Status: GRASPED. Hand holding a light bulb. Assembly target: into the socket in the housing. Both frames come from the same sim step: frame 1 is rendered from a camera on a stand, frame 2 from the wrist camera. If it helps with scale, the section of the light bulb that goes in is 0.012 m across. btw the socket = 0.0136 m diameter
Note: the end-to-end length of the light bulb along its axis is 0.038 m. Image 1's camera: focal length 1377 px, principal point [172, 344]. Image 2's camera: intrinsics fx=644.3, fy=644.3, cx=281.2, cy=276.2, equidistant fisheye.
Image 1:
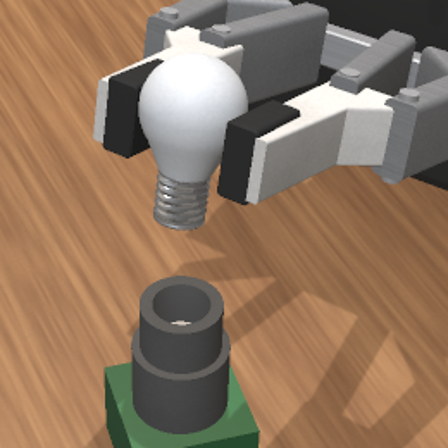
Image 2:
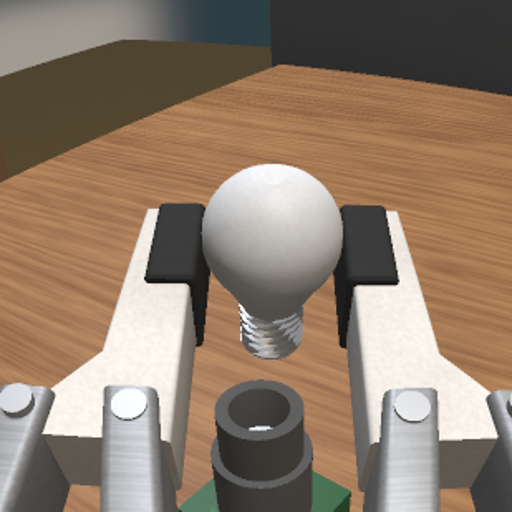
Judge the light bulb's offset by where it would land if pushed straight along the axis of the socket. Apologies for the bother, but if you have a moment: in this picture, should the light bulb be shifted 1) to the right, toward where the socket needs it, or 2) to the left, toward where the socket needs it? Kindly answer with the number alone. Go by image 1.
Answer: 1

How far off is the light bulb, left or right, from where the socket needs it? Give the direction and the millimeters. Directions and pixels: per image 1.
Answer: 0.9 mm left

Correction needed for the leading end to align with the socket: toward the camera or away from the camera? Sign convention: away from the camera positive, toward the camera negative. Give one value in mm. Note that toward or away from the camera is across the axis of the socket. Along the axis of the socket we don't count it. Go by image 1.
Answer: -4.5

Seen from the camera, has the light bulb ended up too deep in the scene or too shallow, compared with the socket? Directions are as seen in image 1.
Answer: Too deep

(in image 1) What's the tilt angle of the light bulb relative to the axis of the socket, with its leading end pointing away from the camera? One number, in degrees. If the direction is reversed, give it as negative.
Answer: -13

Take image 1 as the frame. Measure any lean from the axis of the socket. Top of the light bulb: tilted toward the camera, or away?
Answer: Away

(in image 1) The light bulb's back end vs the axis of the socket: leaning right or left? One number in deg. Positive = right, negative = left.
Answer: +6

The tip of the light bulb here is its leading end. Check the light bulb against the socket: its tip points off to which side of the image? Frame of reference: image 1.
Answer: Left

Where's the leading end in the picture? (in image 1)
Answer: [178, 218]

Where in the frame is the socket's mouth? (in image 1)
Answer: [181, 304]

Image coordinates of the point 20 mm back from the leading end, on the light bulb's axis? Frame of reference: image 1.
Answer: [189, 135]

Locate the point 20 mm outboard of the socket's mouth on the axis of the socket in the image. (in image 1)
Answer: [182, 237]

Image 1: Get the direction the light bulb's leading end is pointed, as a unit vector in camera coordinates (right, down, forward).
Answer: [-0.12, 0.84, 0.52]

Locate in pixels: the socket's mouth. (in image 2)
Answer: [259, 408]

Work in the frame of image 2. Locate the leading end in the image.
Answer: [271, 337]

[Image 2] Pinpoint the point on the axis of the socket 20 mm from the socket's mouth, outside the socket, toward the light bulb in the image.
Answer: [254, 334]

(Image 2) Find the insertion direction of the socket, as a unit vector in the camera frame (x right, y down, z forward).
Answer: [0.02, 0.86, 0.51]

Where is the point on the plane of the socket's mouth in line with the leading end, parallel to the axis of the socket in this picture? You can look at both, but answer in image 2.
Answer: [274, 418]

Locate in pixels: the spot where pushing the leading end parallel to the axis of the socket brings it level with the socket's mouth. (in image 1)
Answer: [177, 290]
